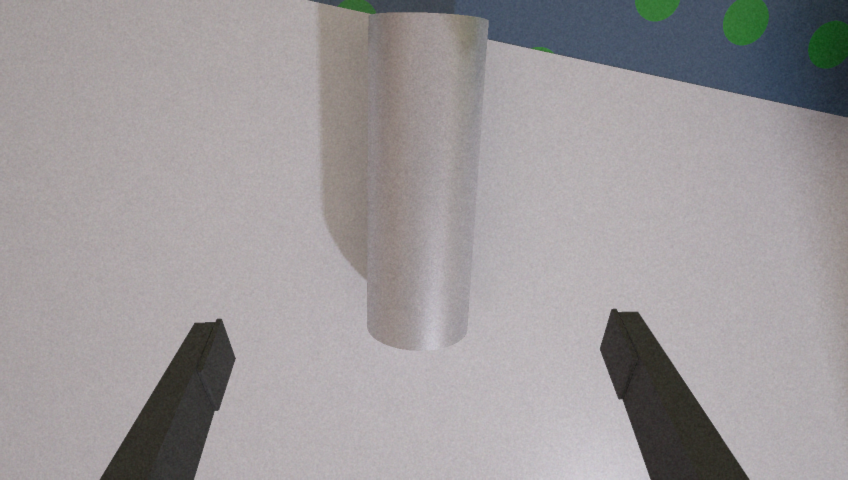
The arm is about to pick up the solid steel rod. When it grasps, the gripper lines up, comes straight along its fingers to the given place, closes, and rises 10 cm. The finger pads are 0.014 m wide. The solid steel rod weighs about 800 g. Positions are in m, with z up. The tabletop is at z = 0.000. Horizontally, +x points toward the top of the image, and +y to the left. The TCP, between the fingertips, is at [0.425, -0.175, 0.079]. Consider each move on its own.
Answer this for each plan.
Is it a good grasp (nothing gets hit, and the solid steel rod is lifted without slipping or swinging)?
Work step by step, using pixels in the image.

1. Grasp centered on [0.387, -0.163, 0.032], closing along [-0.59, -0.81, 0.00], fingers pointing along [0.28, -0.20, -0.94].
Open fingertips: [269, 303] and [482, 433]
Their height above the table: 0.032 m
Way in: clear.
Between the pads: nothing. They close 0.005 m short of it.
Answer: No.

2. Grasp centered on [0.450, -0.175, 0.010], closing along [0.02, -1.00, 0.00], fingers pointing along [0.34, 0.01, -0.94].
Open fingertips: [286, 175] and [541, 169]
Their height above the table: 0.010 m
Way in: clear.
The fingers overlap it by 0.030 m from their tips.
Width at the pads: 0.035 m
Once gripped, the pads press on it head-on.
Weight: about 800 g
Center of mass: [422, 185]
The pads can hold that.
Answer: Yes.
